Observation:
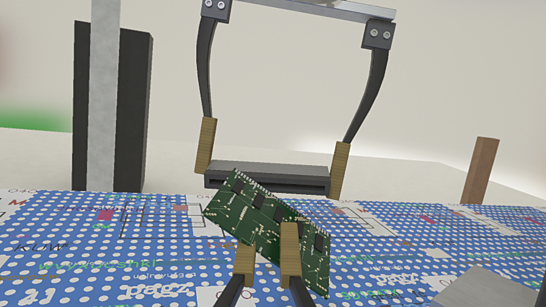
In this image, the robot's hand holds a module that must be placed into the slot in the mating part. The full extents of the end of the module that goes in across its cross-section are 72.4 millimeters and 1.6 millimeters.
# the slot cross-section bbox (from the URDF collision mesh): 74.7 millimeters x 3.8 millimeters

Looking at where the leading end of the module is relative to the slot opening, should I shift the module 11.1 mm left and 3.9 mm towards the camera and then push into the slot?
No. Tilt the module's rear end 7° right, pivoting on its leading end. Turn it 32° counterclockwise, as seen from its rear end. Then make that move, and guide it straight in.
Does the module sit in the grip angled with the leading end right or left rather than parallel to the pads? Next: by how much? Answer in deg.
10° right
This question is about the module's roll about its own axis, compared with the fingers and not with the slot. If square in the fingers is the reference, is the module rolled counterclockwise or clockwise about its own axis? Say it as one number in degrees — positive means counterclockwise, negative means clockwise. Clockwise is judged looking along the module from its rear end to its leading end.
-32
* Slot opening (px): [266, 184]
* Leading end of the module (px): [282, 202]
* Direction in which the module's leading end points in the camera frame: [0.18, -0.35, 0.92]
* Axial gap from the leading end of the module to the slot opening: 12.7 mm
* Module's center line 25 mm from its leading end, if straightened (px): [281, 225]
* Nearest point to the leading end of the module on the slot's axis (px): [265, 194]
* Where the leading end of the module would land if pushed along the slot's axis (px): [283, 192]
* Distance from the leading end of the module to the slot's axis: 11.8 mm
